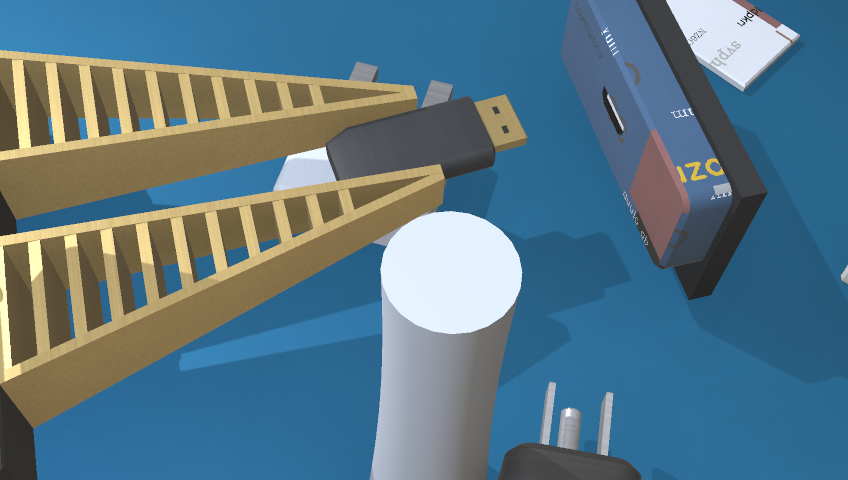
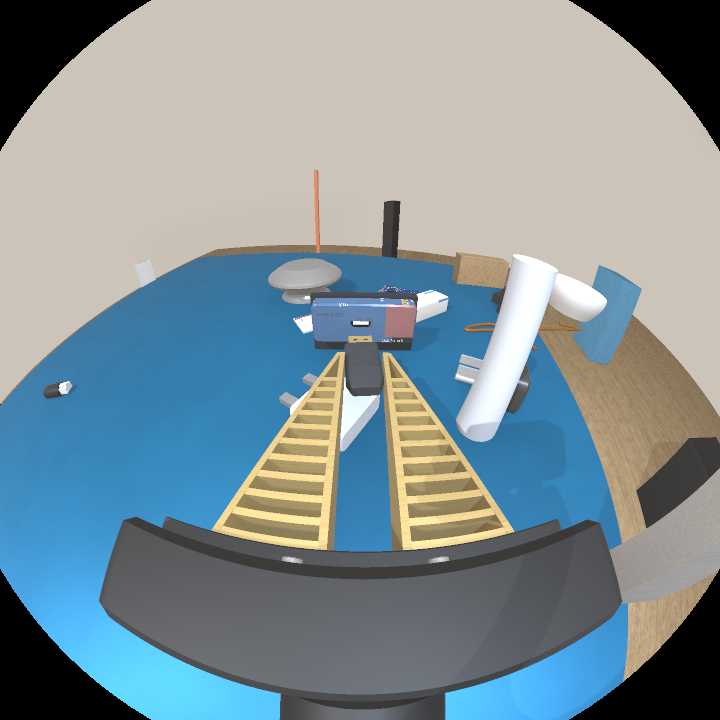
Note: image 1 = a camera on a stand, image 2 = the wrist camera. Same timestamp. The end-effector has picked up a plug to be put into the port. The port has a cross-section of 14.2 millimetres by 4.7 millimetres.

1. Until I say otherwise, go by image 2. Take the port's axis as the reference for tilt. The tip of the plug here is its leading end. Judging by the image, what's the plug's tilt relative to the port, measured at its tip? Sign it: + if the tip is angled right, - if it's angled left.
-4°
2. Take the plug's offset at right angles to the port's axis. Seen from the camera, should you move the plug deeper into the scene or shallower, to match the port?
Deeper
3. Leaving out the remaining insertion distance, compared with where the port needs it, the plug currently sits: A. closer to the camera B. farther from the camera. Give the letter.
A
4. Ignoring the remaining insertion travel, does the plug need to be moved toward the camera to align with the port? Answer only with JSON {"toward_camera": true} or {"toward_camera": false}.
{"toward_camera": false}
